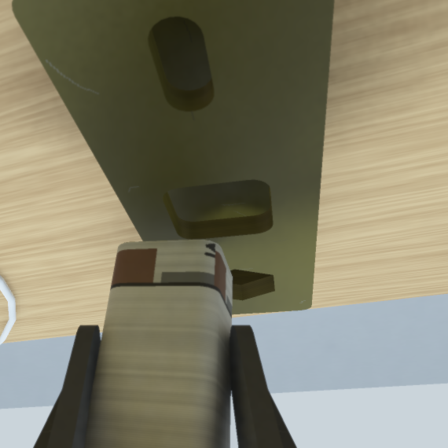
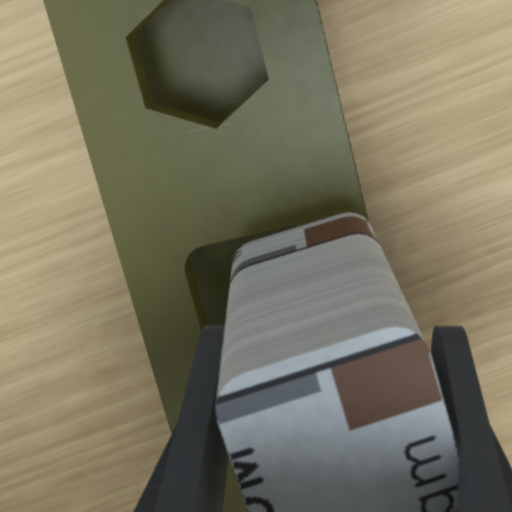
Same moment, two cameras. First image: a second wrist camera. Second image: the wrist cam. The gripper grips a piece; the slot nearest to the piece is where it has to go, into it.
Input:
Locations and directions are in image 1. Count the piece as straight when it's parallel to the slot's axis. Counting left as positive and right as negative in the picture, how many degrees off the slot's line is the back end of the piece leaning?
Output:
5°
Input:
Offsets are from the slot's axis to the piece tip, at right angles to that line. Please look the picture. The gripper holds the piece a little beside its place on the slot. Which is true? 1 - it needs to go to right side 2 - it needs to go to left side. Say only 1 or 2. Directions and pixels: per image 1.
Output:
1
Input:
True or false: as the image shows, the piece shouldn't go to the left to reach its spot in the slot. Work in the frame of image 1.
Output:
True
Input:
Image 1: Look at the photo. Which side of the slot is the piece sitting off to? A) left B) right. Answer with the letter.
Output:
A
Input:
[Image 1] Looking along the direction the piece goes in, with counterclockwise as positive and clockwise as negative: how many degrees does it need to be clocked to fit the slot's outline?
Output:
-3°
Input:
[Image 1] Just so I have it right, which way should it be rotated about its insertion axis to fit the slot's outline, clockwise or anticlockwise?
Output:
Clockwise
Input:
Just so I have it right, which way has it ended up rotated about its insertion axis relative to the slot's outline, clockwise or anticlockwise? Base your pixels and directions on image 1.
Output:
Anticlockwise
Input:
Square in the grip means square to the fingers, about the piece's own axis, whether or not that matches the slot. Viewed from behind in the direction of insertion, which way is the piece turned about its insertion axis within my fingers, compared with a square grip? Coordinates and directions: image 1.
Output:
Anticlockwise
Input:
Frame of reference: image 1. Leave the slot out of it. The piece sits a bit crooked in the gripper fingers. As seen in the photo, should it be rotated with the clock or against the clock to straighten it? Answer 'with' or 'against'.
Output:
with
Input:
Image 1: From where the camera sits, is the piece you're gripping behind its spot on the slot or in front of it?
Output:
Behind
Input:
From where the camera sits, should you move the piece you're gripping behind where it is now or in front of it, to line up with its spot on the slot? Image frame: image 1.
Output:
In front
